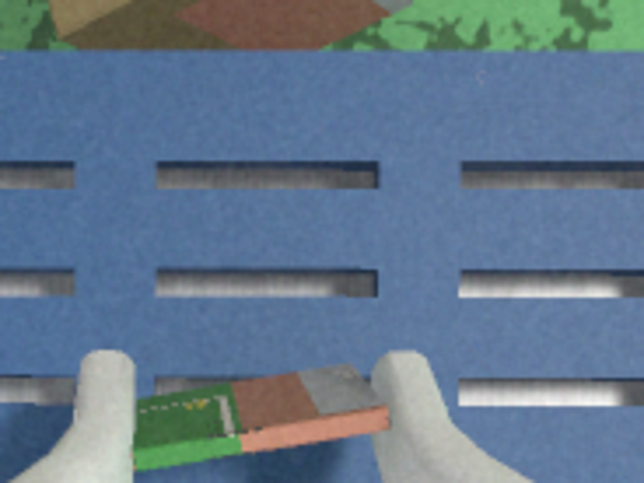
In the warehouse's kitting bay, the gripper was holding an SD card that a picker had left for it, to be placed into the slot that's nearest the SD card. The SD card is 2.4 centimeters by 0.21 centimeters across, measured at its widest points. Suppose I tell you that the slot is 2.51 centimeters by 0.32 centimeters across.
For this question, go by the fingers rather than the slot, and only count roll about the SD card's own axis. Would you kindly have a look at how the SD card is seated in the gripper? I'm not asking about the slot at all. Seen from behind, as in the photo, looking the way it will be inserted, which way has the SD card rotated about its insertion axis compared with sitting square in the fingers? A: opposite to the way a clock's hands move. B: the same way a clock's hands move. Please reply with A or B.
A

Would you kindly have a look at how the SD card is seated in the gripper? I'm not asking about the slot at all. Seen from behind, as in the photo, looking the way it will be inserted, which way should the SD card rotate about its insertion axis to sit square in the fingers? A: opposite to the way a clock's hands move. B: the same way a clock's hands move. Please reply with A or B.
B

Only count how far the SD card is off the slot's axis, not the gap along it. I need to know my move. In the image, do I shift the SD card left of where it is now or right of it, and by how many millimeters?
Right of it, 2.4 mm

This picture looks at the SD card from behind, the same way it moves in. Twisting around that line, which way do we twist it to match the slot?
Clockwise.

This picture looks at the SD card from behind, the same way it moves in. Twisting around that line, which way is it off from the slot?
Counterclockwise.

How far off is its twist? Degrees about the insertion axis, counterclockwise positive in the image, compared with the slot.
+10

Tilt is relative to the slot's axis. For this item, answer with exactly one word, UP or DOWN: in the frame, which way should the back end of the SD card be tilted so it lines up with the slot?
UP
